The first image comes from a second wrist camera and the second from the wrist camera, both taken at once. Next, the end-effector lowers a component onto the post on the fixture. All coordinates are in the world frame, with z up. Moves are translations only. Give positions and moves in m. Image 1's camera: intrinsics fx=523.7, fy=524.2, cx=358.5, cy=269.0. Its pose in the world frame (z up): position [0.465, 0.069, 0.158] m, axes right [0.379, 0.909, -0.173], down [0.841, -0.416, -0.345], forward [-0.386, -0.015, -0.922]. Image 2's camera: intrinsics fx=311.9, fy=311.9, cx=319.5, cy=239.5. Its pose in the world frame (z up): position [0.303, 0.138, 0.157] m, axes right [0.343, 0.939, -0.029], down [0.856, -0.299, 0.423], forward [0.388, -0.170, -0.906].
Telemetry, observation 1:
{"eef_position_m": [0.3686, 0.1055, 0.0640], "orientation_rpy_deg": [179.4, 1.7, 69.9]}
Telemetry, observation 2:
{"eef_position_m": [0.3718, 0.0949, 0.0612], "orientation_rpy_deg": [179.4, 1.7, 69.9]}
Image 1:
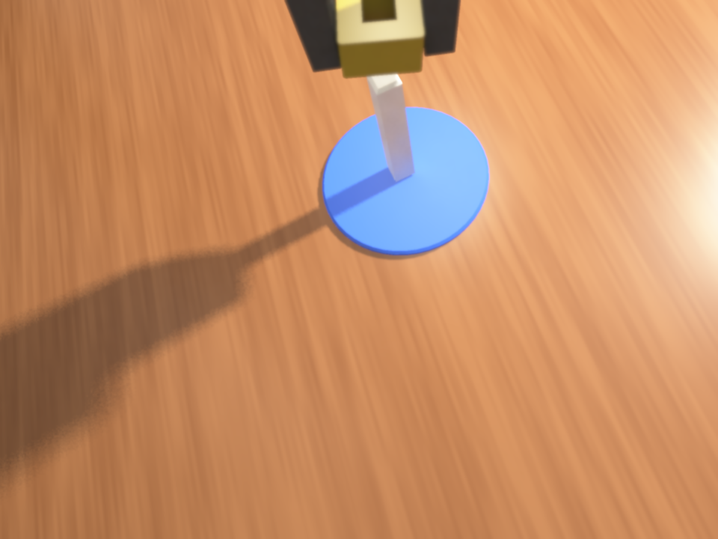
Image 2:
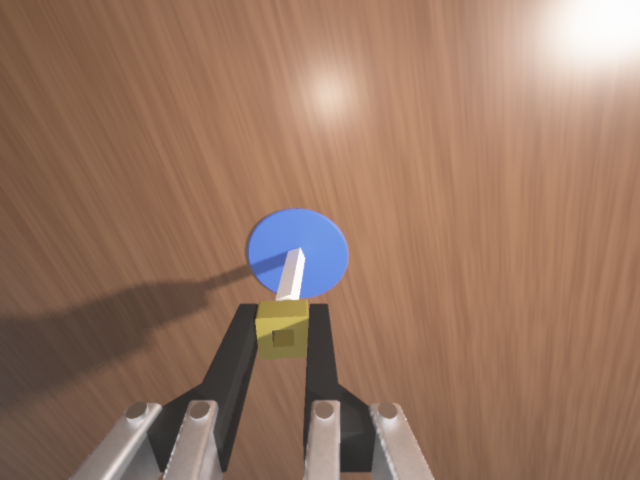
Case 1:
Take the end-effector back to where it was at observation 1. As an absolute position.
[0.3686, 0.1055, 0.0640]

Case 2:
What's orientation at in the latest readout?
[179.4, 1.7, 69.9]

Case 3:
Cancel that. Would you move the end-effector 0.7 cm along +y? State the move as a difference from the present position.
[0.0000, 0.0070, 0.0000]

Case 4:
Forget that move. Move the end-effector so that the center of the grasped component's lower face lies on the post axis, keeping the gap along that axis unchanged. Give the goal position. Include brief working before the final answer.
Now at [0.3718, 0.0949, 0.0612]
Move by [0.0003, -0.0007, 0.0000]
x: 0.3718 + 0.0003 = 0.3721
y: 0.0949 - 0.0007 = 0.0942
z: 0.0612 + 0.0000 = 0.0612
Answer: [0.3721, 0.0942, 0.0612]
